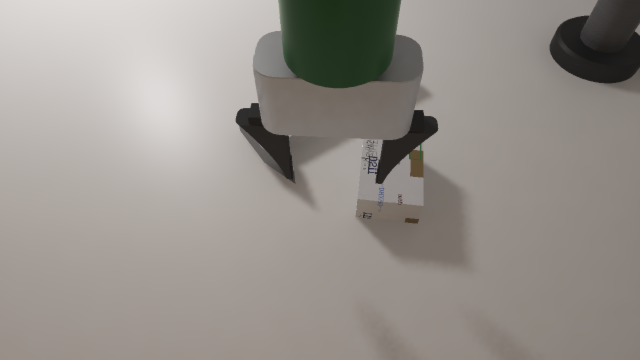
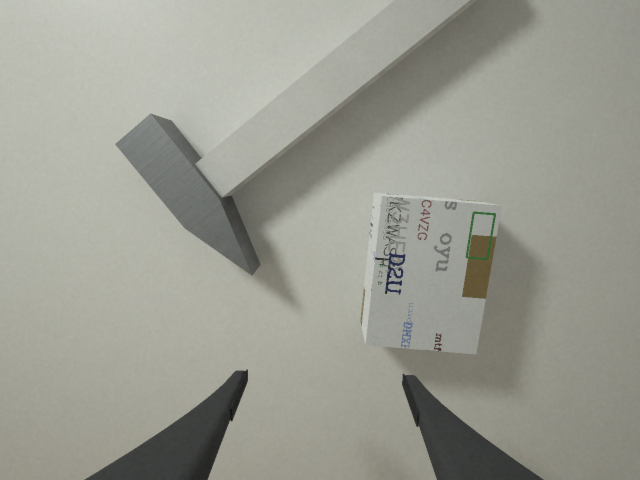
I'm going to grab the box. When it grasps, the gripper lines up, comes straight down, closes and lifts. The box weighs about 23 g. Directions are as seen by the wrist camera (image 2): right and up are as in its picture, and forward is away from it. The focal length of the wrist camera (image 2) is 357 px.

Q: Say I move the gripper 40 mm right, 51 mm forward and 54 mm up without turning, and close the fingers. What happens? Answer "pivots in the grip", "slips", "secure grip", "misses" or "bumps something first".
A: bumps something first

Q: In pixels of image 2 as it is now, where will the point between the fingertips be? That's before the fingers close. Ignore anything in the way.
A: [398, 238]
